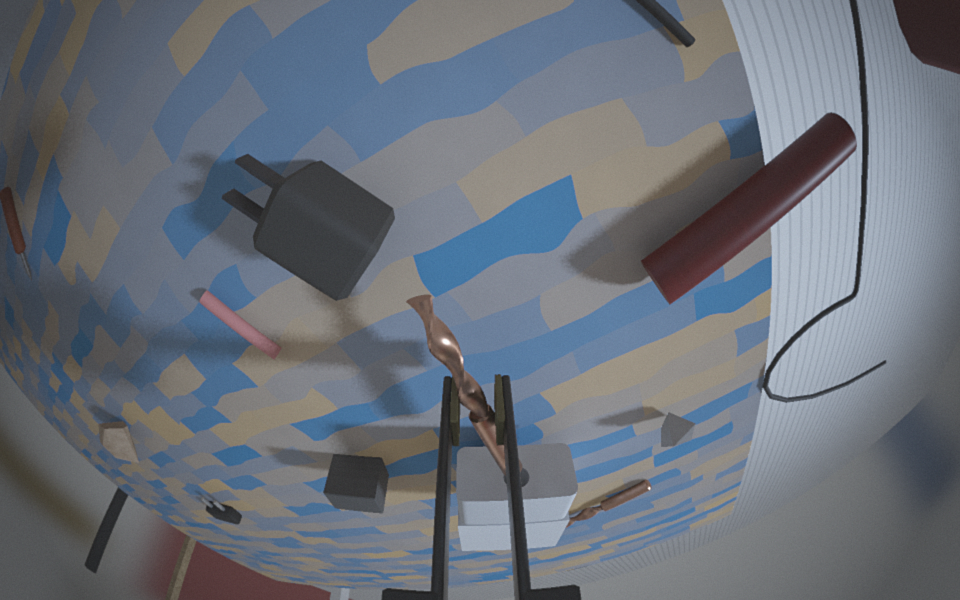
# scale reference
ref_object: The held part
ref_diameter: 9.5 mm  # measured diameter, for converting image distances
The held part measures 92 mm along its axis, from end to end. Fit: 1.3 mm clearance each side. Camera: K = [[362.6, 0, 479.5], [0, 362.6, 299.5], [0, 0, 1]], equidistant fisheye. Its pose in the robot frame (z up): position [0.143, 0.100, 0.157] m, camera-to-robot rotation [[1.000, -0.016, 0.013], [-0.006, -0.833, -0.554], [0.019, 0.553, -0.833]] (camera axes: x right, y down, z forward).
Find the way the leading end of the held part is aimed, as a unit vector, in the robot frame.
[0.35, -0.93, 0.08]

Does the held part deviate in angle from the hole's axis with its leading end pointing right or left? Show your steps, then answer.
Leading end at [512, 469]
50 mm back along its center line: [470, 396]
If it were straight, that would be at [521, 397]
The difference has a component of 51.2 px left
At about 2.86 px/mm, that's 51.2 / 2.86 = 17.9 mm
Its rear end leans asin(17.9 / 50) = 21° that way, so its leading end points right
So: Right

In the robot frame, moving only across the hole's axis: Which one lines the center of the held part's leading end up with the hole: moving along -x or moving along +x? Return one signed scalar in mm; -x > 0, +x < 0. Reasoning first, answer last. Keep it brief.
Move right ≈ 2.1 mm, along [0.98, 0.00, 0.20]
Move farther from the camera ≈ 0.4 mm, along [0.20, 0.00, -0.98]
x: 2.1 × 0.98 + 0.4 × 0.2 = 2.1 mm
So: -2.1

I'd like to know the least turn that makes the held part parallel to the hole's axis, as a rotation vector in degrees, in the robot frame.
[5, 0, -20]

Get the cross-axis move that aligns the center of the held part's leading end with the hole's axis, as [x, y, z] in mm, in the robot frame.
[2.1, 0.0, 0.0]

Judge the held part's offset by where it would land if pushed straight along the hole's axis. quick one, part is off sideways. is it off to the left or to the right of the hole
to the left

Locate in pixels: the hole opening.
[516, 477]

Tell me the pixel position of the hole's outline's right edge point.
[529, 478]

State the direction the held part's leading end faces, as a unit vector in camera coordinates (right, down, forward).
[0.36, 0.82, 0.45]

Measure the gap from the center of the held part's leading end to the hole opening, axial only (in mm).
7.9 mm

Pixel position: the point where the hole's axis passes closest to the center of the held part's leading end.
[517, 468]

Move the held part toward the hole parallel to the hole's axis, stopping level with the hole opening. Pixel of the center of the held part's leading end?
[511, 477]
